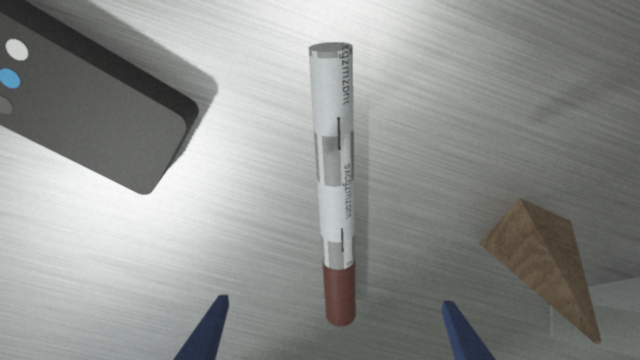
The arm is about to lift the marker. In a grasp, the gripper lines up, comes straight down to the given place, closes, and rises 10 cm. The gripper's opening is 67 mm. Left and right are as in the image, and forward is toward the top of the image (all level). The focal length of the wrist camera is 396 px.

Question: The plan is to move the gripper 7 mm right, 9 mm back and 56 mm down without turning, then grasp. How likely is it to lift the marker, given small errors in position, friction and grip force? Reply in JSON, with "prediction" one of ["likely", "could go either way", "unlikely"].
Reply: {"prediction": "could go either way"}

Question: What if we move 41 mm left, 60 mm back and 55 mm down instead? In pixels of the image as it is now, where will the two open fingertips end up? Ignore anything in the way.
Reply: (186, 298) and (317, 301)
